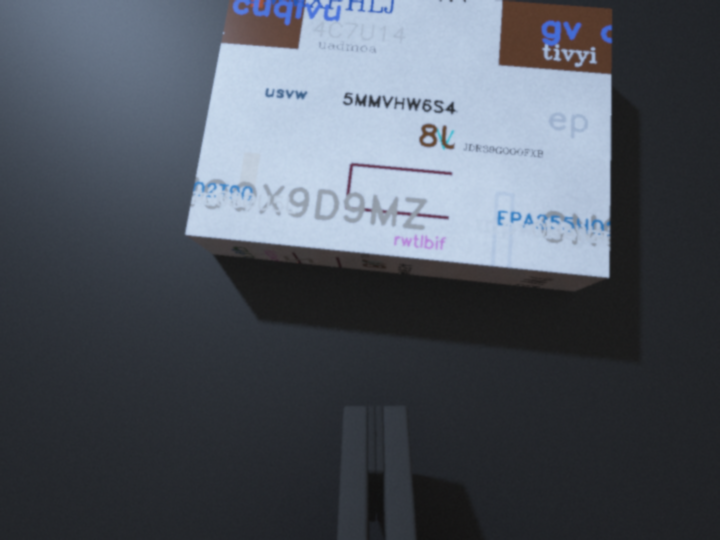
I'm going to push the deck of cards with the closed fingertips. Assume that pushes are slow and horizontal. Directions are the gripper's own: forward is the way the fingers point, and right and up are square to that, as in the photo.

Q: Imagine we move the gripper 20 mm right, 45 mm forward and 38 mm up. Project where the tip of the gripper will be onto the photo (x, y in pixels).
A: (455, 175)

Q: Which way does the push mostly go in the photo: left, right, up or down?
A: up

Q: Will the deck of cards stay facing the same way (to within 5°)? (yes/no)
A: no

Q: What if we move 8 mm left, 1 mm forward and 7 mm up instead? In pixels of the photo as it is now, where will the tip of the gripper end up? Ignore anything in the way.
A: (337, 408)

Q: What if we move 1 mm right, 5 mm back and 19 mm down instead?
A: (379, 498)

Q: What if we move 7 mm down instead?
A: (375, 449)
